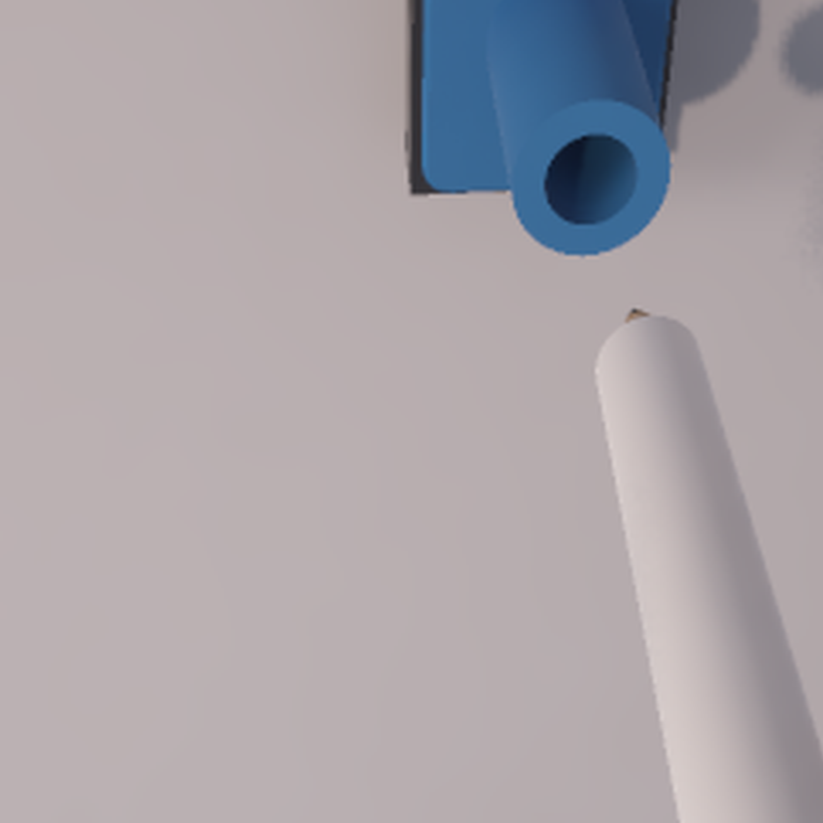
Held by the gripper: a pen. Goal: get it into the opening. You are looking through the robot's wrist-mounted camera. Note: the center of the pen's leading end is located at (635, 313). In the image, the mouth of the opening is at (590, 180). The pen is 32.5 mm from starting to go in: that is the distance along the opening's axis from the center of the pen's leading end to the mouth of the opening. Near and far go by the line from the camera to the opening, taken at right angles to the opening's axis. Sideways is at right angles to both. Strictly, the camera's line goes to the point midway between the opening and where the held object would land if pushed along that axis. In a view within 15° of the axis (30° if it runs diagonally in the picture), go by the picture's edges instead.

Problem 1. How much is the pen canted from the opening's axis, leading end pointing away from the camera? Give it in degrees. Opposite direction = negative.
10
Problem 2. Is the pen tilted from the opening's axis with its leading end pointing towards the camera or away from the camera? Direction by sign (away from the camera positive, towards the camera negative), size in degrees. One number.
10
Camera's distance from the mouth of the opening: 25.6 cm
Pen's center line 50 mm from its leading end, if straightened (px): (703, 586)
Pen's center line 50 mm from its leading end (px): (683, 511)
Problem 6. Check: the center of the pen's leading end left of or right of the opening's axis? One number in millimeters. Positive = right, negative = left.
1
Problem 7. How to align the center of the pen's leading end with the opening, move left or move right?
Left
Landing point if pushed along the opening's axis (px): (601, 177)
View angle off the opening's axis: 27 degrees
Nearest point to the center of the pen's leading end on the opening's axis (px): (623, 316)
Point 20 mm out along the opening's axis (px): (610, 261)
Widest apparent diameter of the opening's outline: 98 px
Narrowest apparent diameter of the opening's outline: 85 px
